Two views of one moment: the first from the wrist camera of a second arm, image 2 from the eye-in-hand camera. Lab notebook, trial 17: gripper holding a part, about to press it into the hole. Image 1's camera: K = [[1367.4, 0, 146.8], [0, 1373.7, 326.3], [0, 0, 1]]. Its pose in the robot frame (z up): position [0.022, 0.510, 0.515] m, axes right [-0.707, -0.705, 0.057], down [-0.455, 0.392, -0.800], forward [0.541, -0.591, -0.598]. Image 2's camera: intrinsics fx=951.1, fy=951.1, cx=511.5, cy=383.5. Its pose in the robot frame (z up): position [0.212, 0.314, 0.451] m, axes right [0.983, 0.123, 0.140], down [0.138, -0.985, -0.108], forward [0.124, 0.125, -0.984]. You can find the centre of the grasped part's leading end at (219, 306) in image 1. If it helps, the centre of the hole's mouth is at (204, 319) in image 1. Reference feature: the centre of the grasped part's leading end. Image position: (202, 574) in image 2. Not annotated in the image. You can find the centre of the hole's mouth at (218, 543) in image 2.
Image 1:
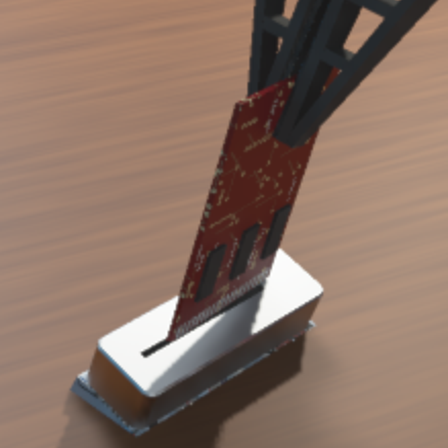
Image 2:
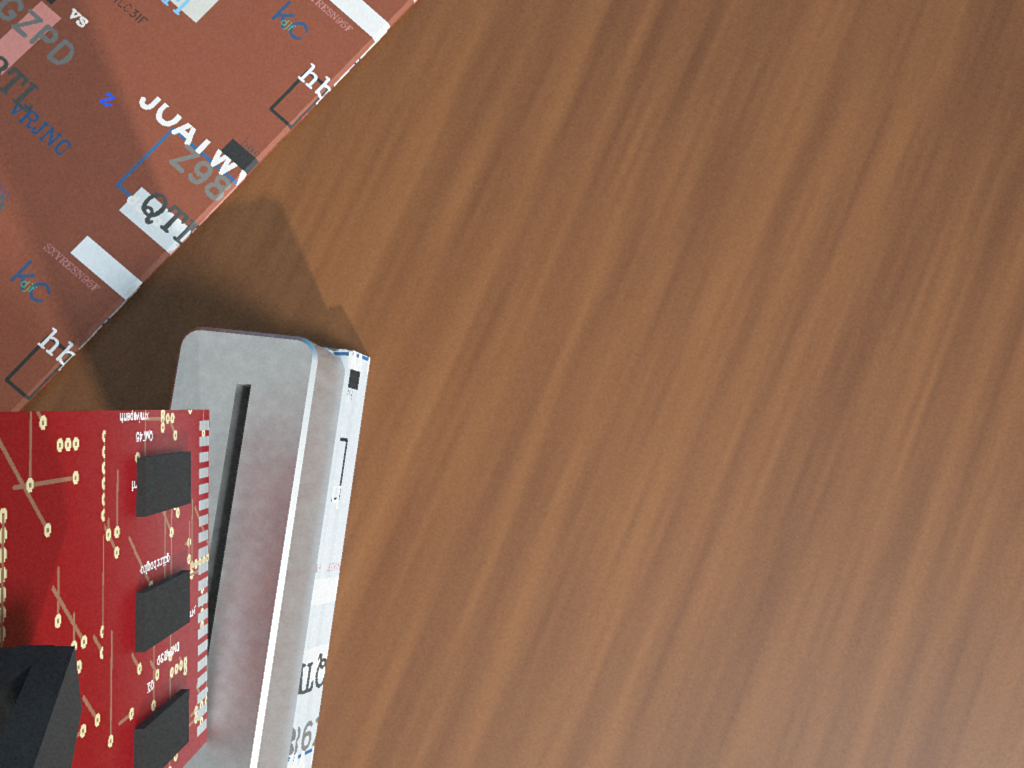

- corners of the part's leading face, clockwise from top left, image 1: (166, 339), (263, 274), (268, 277), (171, 342)
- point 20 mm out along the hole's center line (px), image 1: (228, 262)
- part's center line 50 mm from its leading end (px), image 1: (276, 128)
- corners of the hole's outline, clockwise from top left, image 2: (236, 382), (251, 384), (199, 711), (184, 709)
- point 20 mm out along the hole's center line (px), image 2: (142, 548)
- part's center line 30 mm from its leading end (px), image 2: (101, 628)
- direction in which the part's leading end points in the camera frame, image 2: [0.00, 0.02, 1.00]
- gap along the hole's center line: 3 mm
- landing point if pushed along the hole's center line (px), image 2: (211, 573)
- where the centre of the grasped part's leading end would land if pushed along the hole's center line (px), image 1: (216, 314)

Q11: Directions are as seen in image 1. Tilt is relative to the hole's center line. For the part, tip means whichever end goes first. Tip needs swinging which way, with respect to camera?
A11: Away from the camera.

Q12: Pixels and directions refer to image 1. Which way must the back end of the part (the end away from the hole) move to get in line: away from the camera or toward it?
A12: Toward it

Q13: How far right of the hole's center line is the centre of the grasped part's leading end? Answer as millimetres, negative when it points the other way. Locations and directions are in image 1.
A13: +2

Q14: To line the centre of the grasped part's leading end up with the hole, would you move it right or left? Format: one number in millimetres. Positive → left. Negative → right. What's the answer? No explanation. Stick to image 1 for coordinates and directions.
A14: +2

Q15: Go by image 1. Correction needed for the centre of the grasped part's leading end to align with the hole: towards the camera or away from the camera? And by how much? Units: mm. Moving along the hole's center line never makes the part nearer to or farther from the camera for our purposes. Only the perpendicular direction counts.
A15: towards, 3 mm

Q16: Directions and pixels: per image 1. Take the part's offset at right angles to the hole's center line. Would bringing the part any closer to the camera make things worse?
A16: No

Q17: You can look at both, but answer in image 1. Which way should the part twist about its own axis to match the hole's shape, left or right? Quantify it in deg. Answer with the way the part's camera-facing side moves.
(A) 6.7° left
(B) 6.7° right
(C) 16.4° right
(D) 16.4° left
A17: A

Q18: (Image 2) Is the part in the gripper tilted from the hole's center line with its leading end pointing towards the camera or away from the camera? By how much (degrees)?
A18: away, 6.2°

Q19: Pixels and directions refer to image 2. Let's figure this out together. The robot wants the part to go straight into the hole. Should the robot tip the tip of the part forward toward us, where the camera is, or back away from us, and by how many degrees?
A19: Forward toward us, 6.2 degrees.
